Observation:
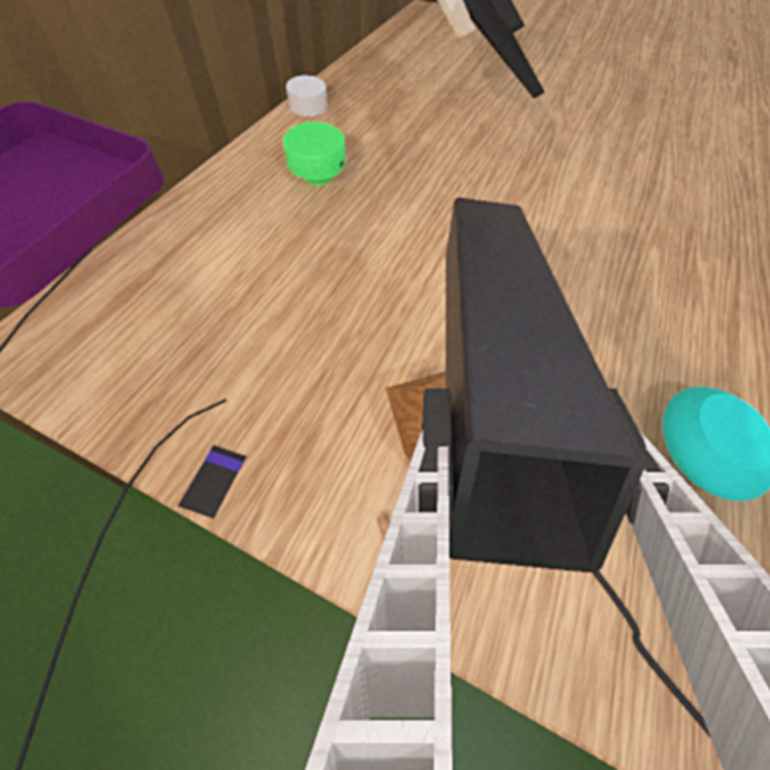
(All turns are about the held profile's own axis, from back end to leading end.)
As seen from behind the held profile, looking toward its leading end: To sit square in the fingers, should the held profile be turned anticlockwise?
Yes
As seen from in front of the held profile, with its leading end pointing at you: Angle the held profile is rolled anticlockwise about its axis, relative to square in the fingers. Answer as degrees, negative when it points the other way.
8.0
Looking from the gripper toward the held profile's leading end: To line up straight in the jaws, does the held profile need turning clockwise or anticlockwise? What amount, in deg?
Anticlockwise, 8.0 degrees
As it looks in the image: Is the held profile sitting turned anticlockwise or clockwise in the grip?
Clockwise
